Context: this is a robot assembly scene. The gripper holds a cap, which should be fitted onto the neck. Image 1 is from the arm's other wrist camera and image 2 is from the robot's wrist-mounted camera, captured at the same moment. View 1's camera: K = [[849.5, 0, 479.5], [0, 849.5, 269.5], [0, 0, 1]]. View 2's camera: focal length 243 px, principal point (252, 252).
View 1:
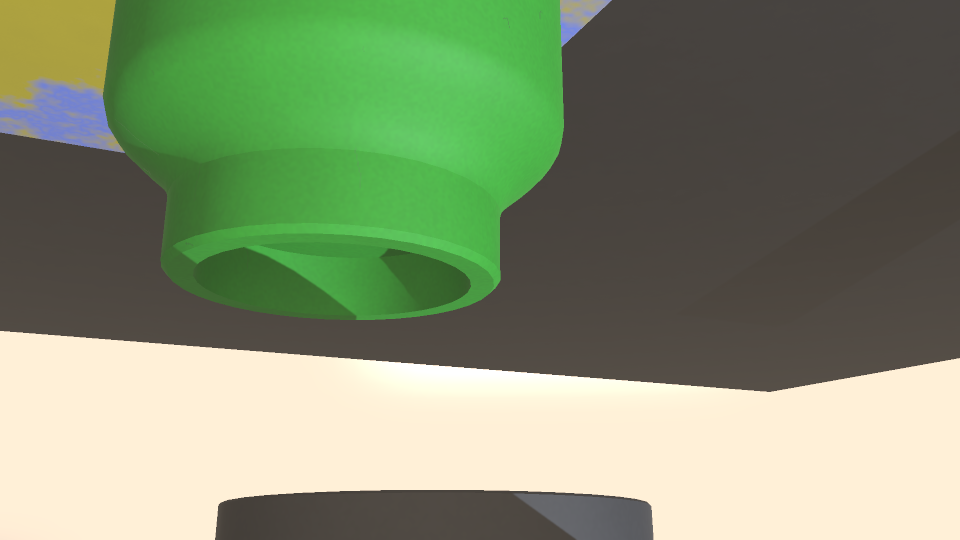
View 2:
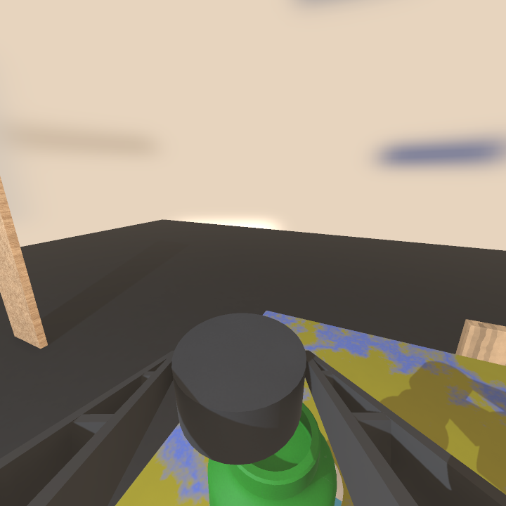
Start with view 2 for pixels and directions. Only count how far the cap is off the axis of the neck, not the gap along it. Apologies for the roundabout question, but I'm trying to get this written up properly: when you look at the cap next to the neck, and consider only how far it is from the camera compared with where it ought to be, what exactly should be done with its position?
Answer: Move it farther from the camera
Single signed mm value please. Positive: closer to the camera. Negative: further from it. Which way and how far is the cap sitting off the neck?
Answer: 11.8
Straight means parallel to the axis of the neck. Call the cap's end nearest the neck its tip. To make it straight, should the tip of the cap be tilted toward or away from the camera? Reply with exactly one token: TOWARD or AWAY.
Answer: TOWARD
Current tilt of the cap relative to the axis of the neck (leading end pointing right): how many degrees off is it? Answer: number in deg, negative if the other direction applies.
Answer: 0
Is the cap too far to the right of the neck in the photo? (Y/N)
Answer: N
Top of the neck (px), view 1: (335, 284)
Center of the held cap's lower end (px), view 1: (437, 506)
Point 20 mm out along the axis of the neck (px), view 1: (329, 409)
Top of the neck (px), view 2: (272, 427)
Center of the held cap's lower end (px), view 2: (240, 395)
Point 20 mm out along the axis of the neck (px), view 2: (273, 399)
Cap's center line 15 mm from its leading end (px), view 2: (240, 371)
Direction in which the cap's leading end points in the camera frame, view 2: [-0.01, 0.94, 0.34]
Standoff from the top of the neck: 34.7 mm
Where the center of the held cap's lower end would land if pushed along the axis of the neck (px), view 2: (241, 448)
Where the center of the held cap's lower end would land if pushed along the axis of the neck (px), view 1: (440, 265)
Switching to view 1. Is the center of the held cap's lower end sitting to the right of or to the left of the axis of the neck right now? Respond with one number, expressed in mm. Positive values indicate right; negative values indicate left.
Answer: +16.0
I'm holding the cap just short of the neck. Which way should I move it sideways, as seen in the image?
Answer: Left.
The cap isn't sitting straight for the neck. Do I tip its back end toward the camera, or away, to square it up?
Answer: Away
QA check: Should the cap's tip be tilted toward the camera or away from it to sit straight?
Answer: The tip should be tilted 3° toward the camera.
